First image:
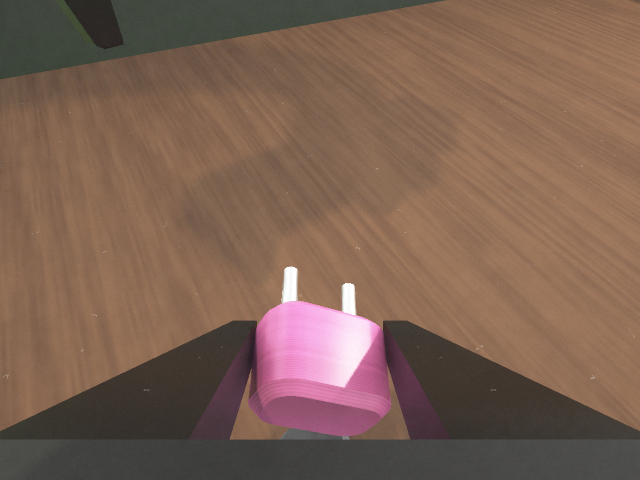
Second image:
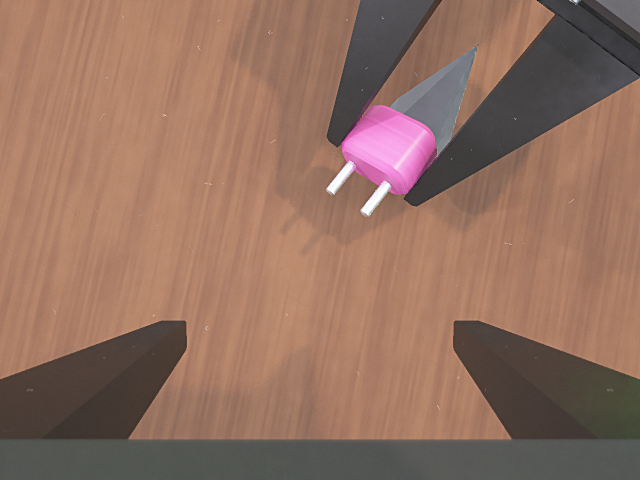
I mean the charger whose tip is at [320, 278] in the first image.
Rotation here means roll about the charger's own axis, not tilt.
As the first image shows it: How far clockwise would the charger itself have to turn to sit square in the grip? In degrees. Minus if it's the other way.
-25
